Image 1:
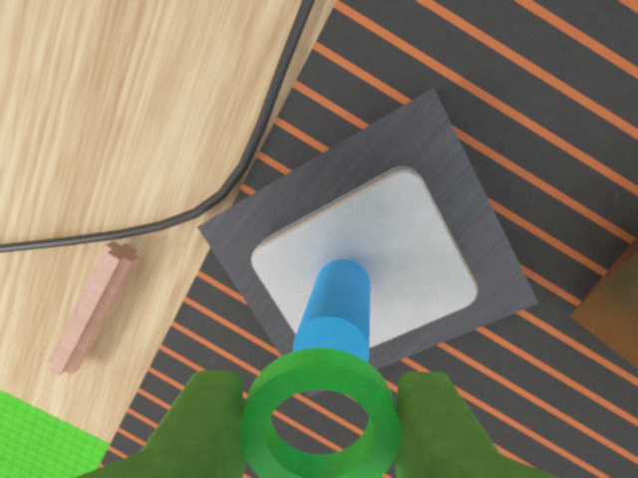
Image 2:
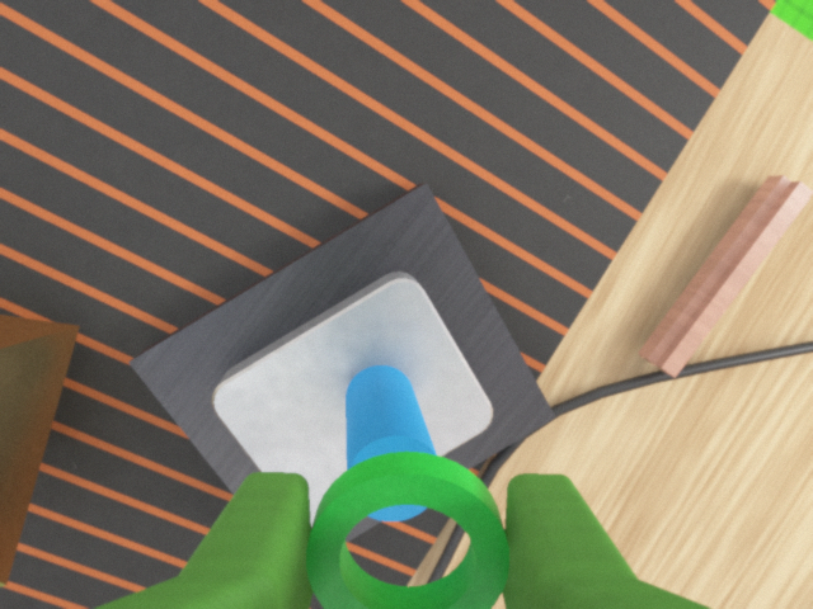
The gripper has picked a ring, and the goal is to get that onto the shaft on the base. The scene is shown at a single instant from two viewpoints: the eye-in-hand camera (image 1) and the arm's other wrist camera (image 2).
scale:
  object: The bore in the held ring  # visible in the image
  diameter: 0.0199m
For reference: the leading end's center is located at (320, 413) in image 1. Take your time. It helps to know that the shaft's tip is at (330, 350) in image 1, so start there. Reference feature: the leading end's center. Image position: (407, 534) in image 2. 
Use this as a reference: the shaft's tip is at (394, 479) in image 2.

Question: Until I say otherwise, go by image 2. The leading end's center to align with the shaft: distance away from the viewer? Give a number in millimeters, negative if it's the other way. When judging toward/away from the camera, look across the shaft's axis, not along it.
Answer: +2
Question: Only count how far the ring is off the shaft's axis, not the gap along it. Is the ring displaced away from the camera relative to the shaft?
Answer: No
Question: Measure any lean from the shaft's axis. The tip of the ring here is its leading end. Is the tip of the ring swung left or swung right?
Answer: It's swung right.
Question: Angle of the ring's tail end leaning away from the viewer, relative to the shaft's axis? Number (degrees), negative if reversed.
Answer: +1
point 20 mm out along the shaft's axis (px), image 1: (320, 407)
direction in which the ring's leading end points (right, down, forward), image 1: [0.00, -0.25, 0.97]
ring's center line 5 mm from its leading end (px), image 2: (407, 557)
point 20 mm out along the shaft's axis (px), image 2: (407, 549)
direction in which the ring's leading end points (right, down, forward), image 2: [0.00, -0.25, 0.97]
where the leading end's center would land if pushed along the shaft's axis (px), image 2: (395, 469)
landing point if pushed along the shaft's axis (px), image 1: (330, 358)
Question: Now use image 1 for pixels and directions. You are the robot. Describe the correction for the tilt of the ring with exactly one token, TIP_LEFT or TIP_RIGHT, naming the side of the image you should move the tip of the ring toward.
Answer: TIP_RIGHT
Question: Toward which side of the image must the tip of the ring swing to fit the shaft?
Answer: Right
